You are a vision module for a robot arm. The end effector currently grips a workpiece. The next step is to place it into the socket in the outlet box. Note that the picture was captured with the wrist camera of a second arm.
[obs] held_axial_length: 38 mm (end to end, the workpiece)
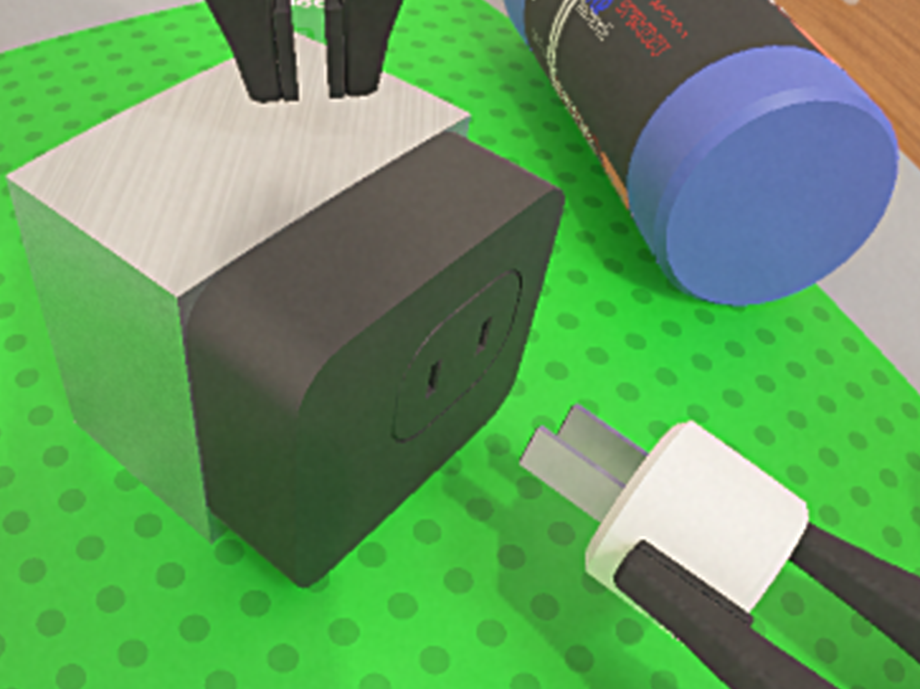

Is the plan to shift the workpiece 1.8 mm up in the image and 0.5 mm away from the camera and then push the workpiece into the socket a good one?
Not yet. Turn the workpiece 23.5° counterclockwise, as seen from its tail end. Then make that move, and push it straight in.
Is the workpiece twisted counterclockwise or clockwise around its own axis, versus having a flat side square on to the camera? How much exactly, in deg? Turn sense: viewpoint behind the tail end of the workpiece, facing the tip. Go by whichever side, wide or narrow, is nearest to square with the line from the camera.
counterclockwise, 27.4°
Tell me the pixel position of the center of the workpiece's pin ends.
(547, 431)
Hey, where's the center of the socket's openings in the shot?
(459, 356)
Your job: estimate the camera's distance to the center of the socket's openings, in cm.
13.8 cm
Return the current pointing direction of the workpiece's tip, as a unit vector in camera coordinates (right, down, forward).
[-0.74, -0.58, 0.35]
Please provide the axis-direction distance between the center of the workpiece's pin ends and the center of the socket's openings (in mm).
17.8 mm
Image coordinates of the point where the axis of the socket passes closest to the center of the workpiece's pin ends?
(554, 421)
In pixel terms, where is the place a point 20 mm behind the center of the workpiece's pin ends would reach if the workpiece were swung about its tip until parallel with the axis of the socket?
(658, 510)
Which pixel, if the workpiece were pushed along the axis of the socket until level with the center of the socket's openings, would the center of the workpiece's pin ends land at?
(452, 365)
